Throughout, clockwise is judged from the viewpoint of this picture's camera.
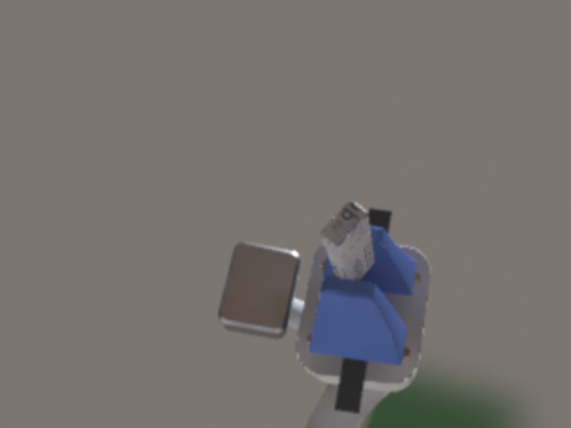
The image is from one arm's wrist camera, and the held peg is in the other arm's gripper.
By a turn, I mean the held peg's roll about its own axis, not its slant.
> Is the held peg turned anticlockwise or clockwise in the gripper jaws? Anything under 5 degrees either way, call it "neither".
clockwise

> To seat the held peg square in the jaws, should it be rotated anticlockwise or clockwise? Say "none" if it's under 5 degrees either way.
anticlockwise
